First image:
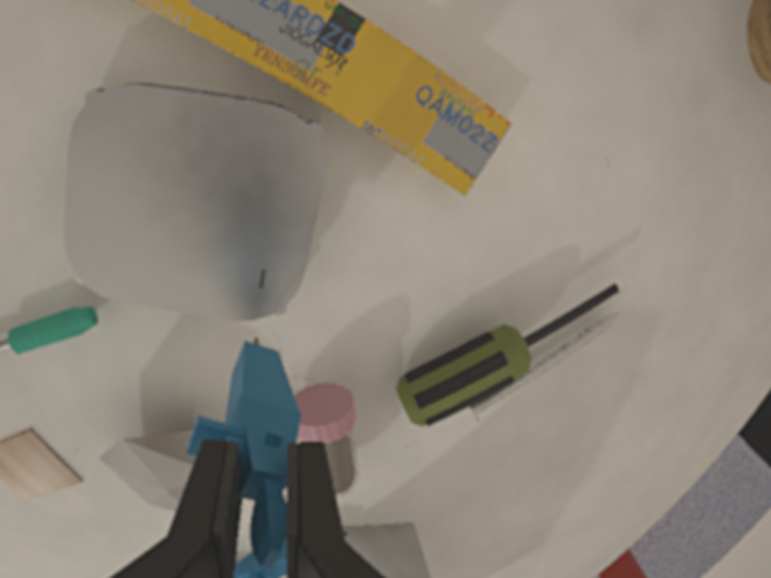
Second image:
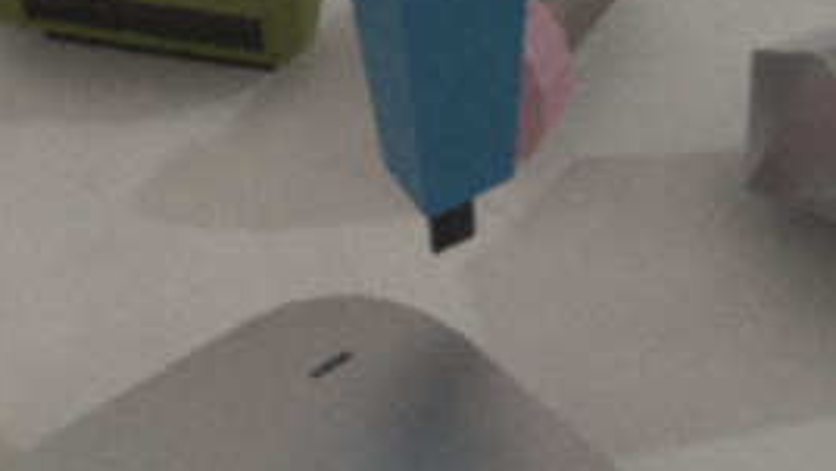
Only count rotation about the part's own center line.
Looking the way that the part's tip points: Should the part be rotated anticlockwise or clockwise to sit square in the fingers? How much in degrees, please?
anticlockwise, 21°

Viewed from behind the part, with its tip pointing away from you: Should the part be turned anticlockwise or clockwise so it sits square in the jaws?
anticlockwise

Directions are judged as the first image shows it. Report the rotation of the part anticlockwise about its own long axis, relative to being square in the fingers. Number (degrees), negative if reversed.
-21
